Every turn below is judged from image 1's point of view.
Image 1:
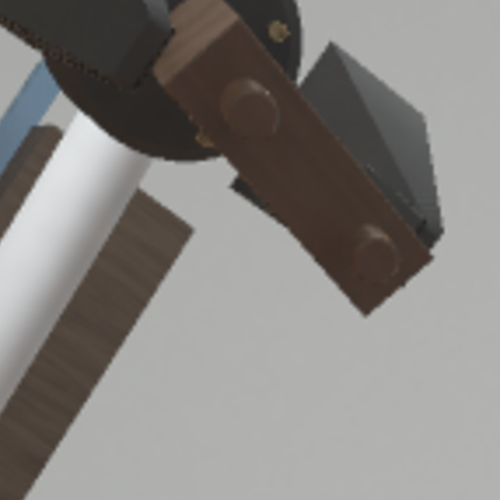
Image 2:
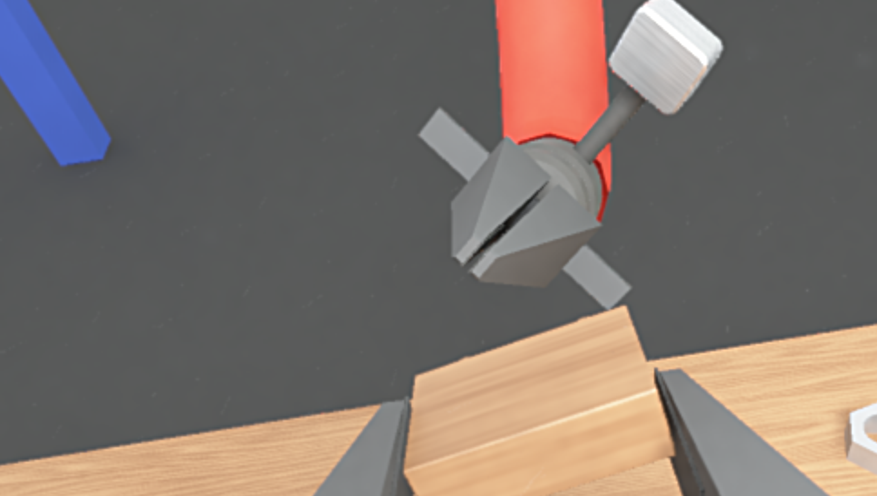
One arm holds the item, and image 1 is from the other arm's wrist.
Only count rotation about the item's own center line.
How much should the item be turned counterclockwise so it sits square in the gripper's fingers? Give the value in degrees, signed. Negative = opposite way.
14
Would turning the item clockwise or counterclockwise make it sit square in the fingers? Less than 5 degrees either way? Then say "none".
counterclockwise
